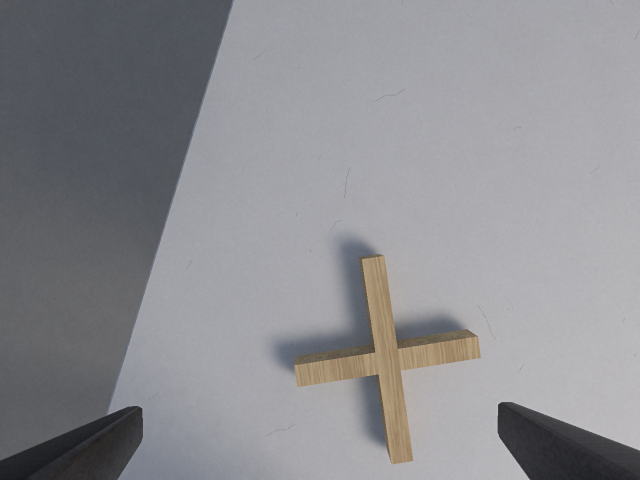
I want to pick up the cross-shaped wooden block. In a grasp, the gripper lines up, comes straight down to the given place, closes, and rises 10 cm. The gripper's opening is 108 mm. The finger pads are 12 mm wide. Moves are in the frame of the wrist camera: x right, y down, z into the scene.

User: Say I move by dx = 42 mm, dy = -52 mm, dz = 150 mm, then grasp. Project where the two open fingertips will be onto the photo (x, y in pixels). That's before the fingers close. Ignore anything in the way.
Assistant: (305, 244) and (449, 244)

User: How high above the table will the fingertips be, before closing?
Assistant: 12 mm

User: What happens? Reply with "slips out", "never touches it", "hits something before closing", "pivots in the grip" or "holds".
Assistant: never touches it
